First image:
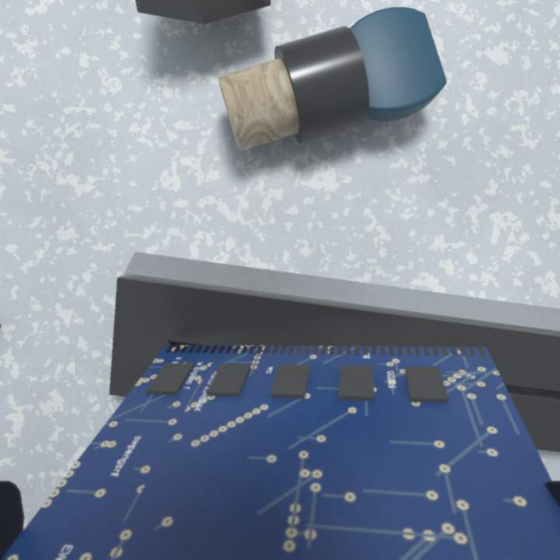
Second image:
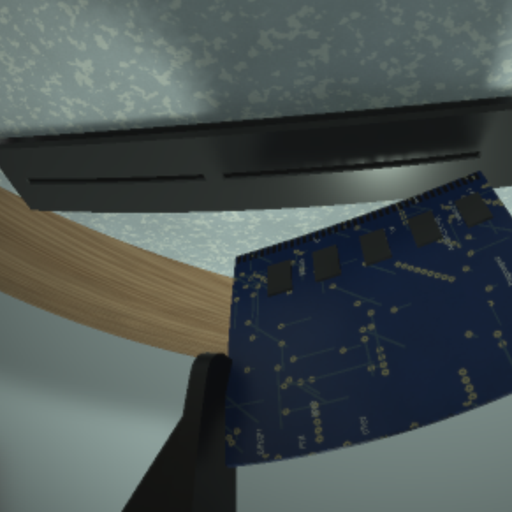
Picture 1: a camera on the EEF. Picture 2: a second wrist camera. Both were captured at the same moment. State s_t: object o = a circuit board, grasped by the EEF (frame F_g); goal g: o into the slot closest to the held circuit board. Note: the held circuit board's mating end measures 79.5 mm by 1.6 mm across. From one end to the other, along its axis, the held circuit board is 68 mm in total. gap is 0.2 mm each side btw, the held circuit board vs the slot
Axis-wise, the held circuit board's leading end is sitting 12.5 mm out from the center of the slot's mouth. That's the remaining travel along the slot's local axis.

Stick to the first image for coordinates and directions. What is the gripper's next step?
Tilt the circuit board's back end 11° right and 10° closer to the camera, pivoting on its leading end. Twist it 12° clockwise, as seen from its back end. Move the circuit board 2.2 mm left and 8.8 mm farther from the camera. Then push it straight in.

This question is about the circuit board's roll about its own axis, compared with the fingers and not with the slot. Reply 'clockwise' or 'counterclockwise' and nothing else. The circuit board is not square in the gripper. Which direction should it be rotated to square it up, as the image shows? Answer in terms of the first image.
clockwise
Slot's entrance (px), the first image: (309, 364)
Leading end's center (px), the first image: (315, 348)
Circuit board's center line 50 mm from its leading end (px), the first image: (283, 528)
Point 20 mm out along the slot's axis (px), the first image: (315, 395)
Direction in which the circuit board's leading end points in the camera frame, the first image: [0.17, -0.39, 0.91]
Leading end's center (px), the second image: (355, 218)
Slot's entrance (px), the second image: (348, 168)
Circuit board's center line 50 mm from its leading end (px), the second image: (389, 359)
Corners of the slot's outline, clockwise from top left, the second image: (226, 174), (475, 153), (474, 157), (228, 178)
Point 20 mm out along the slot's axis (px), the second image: (350, 221)
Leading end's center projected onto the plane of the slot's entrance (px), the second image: (354, 187)
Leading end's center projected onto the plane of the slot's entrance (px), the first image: (312, 333)
